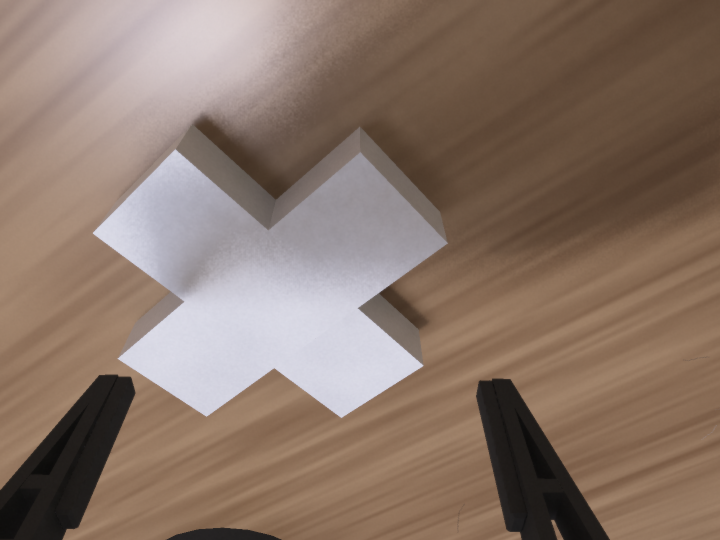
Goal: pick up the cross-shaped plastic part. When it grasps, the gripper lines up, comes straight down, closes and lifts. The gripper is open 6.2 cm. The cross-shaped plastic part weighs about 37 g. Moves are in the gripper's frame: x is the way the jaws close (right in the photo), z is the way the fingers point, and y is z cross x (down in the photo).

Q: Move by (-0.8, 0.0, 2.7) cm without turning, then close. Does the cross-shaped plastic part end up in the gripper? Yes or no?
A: Yes

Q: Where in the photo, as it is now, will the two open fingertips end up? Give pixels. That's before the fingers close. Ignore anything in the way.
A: (135, 296) and (417, 299)

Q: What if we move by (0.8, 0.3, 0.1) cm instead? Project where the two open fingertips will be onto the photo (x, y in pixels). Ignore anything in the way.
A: (179, 391) and (514, 394)

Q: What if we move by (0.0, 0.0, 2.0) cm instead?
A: (164, 314) and (460, 318)
